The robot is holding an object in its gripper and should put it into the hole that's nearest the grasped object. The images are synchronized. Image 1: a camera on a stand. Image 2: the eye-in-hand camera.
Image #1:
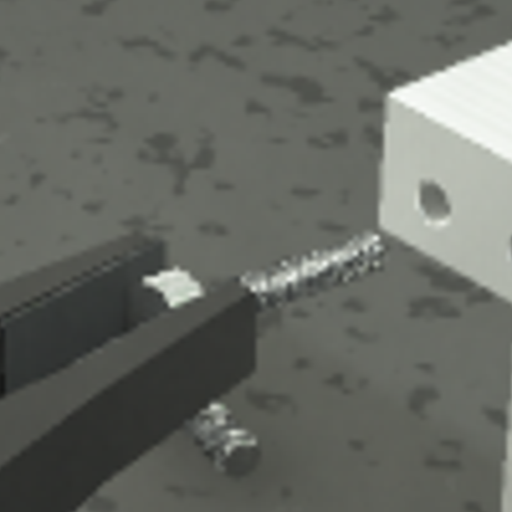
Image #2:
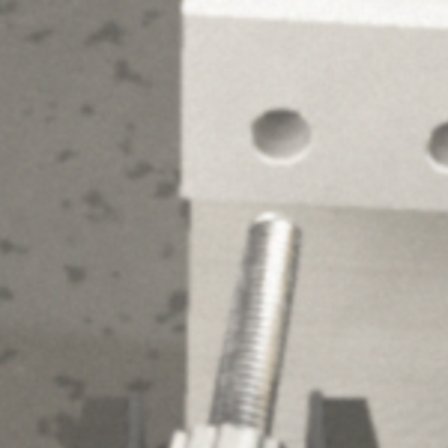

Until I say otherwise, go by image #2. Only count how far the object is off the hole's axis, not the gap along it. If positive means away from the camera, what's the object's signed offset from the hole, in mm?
+4.1 mm
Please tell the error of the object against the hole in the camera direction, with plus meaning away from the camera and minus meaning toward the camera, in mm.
+4.1 mm
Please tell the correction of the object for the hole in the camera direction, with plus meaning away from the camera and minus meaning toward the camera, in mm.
-4.1 mm
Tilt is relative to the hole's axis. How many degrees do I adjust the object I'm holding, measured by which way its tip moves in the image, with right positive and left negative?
-7°
